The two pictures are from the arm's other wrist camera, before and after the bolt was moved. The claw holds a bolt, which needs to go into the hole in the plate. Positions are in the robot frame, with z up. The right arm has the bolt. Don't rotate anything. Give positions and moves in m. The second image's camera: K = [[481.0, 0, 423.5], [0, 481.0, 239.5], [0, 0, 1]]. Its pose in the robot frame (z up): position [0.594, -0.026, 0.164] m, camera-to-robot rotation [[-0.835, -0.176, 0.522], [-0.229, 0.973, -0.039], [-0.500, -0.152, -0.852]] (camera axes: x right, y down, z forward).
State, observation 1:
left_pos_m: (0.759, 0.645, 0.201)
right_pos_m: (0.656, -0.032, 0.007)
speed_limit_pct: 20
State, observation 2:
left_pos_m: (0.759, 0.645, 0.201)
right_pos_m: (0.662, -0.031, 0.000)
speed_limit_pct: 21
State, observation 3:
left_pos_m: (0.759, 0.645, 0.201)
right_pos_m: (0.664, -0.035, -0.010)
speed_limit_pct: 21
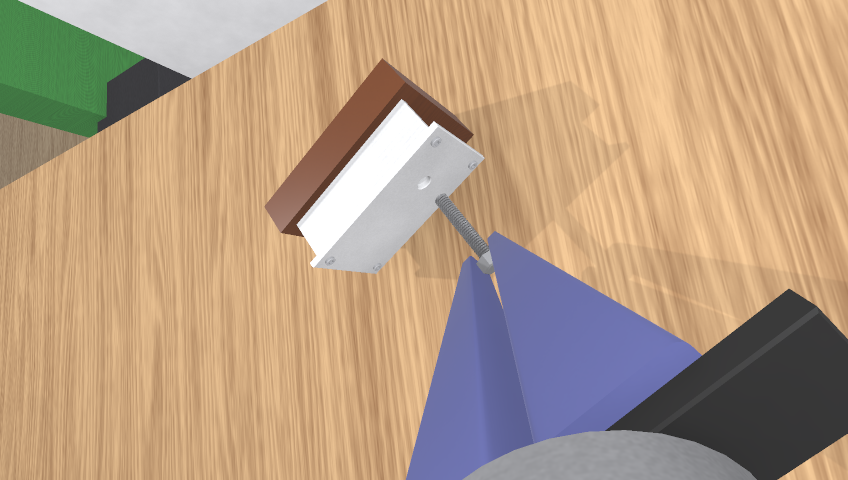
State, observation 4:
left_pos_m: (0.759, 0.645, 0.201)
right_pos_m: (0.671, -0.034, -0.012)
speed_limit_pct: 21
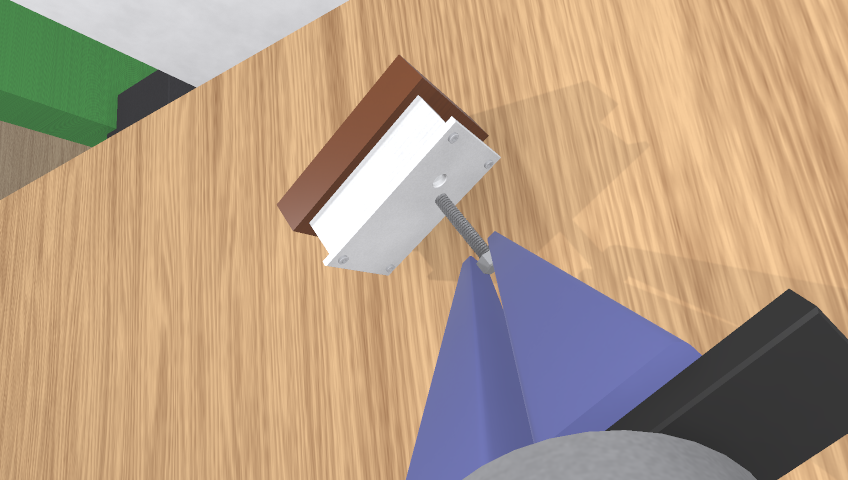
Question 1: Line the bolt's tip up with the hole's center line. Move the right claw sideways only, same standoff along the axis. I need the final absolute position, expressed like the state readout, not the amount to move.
(0.668, -0.038, -0.010)

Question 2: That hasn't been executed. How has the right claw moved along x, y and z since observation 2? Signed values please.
(0.009, -0.003, -0.012)

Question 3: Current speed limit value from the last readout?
21%
